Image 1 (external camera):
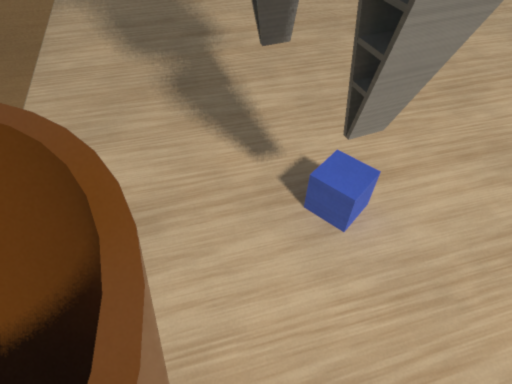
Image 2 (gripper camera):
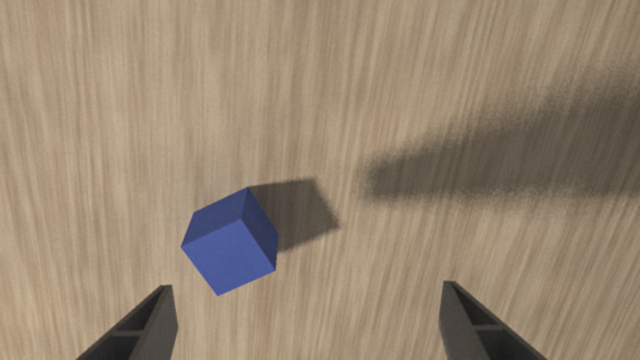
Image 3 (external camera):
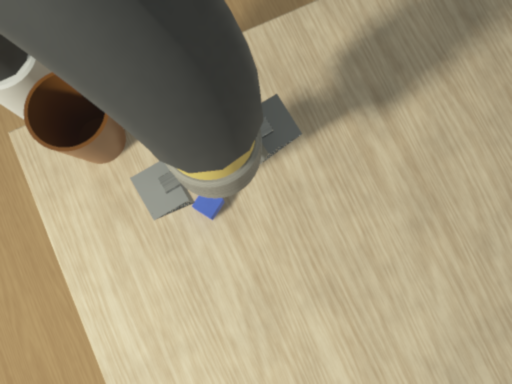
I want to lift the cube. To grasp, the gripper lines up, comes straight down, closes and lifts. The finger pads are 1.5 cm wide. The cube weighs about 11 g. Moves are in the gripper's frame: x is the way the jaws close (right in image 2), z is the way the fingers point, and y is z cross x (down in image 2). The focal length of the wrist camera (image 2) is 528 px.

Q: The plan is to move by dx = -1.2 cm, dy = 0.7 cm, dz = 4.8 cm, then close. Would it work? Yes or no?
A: Yes
